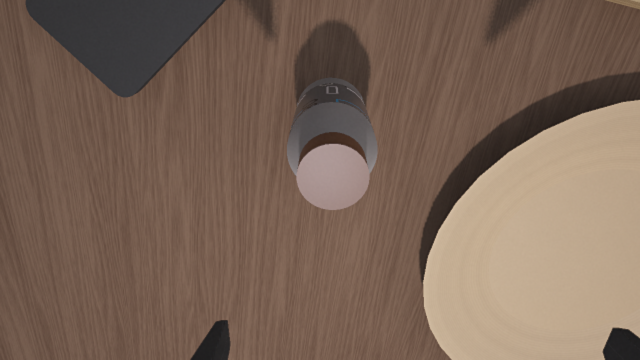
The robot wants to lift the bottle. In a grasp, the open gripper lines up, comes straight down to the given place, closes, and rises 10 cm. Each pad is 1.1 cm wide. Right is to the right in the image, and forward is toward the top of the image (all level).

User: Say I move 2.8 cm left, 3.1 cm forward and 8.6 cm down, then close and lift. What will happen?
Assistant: It slips out as the fingers close.

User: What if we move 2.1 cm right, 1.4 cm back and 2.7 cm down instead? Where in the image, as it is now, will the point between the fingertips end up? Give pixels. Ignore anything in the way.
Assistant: (459, 303)

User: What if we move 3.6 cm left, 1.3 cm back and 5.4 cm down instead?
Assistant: (296, 251)

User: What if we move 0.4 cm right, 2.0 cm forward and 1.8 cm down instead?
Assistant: (426, 233)

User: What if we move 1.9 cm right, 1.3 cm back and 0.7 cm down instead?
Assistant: (472, 351)

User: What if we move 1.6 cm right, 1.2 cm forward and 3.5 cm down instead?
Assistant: (449, 224)

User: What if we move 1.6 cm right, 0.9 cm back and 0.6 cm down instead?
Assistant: (464, 343)

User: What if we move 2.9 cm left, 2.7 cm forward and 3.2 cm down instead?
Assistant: (309, 187)
